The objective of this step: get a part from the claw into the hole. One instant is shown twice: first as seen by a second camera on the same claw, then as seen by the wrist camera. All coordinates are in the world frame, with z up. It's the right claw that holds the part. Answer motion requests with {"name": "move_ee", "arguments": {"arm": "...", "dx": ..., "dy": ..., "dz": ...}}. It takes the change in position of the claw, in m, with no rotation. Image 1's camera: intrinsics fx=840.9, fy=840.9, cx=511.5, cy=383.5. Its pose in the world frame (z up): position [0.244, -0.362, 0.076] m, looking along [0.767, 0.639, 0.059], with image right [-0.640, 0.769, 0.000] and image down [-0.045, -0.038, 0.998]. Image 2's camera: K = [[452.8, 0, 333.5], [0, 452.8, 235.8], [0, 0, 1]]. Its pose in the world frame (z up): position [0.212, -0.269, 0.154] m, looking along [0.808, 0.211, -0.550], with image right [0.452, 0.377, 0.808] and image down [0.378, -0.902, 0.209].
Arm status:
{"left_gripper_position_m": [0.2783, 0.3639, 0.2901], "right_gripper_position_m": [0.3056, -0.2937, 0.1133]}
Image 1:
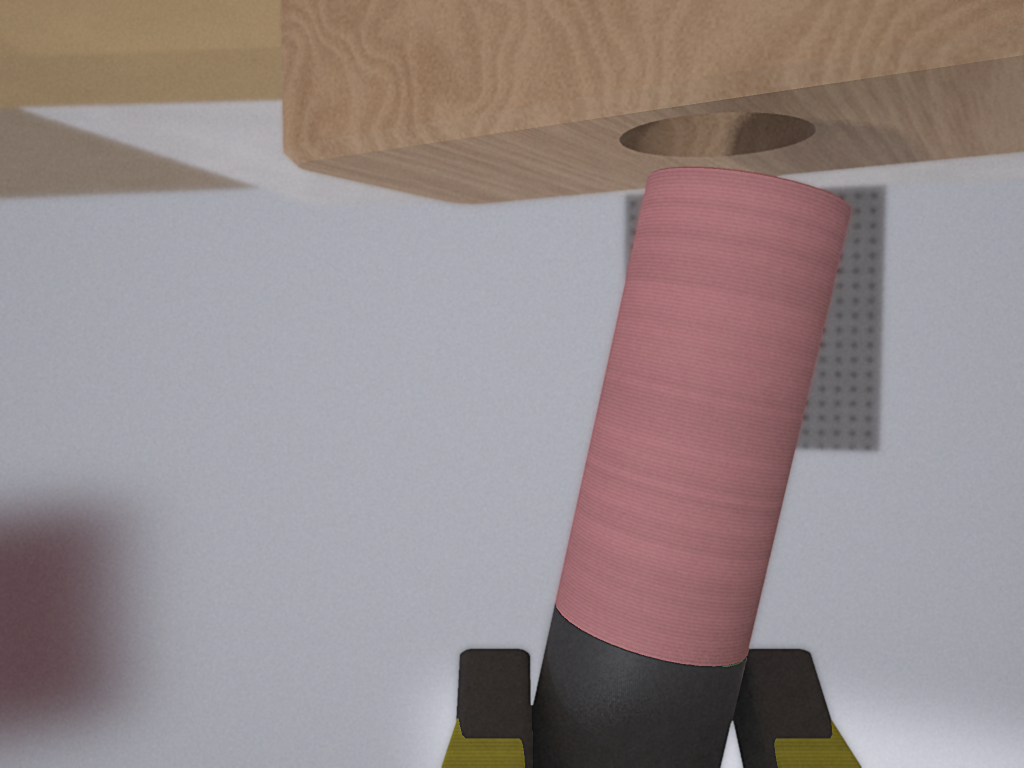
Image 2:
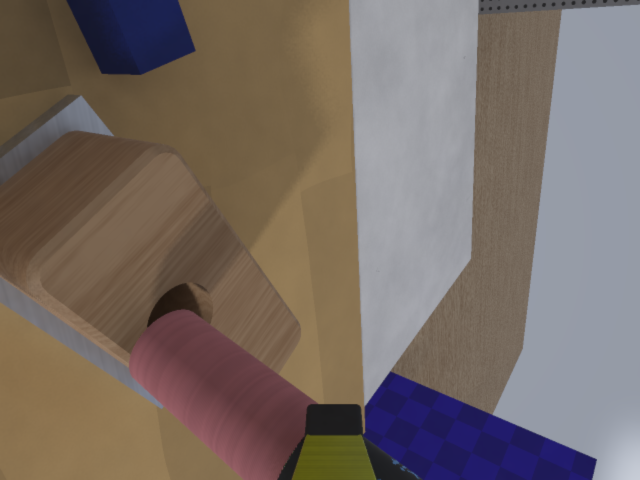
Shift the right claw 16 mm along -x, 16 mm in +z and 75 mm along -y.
{"name": "move_ee", "arguments": {"arm": "right", "dx": -0.0160, "dy": -0.0750, "dz": 0.0160}}
